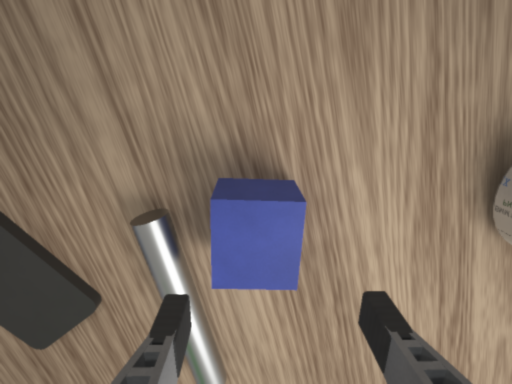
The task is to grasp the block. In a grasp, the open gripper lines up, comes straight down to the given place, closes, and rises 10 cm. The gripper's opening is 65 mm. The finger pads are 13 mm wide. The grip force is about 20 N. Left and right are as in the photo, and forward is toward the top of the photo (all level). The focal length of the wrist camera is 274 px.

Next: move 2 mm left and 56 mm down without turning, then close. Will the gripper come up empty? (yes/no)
no

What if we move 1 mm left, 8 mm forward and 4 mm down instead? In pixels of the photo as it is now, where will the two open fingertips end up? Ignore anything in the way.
[188, 286] and [356, 284]

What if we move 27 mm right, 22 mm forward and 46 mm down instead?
[258, 209] and [383, 208]

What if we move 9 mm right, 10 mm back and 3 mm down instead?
[217, 325] and [376, 322]

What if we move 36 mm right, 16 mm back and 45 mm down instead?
[273, 272] and [388, 271]
